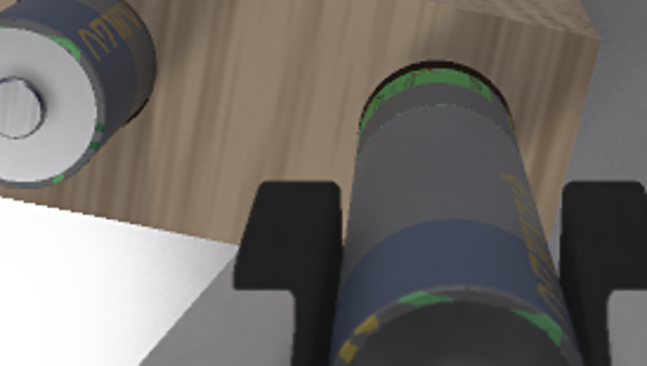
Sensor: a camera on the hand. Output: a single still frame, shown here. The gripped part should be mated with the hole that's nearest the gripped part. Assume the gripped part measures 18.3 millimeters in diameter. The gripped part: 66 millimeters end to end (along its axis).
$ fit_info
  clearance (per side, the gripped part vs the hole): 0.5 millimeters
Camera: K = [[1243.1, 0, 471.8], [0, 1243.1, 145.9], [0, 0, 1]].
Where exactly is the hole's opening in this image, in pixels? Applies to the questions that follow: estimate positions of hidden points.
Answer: (436, 136)

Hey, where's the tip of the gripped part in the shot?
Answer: (436, 143)

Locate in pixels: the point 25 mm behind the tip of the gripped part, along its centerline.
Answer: (441, 214)

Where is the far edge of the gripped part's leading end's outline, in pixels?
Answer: (432, 215)

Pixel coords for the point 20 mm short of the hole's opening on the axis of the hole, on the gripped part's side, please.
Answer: (434, 188)

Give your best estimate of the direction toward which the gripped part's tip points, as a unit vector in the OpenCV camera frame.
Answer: [-0.05, -0.28, 0.96]

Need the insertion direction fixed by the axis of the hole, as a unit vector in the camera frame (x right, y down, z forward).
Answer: [-0.02, -0.29, 0.96]

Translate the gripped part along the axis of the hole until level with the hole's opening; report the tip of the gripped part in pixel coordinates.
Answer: (436, 129)

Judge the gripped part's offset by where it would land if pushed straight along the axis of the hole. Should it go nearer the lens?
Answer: No

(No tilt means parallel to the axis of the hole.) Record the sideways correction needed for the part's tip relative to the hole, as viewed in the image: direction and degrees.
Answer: Right, 2.0°

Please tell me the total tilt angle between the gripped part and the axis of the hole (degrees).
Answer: 2.1°
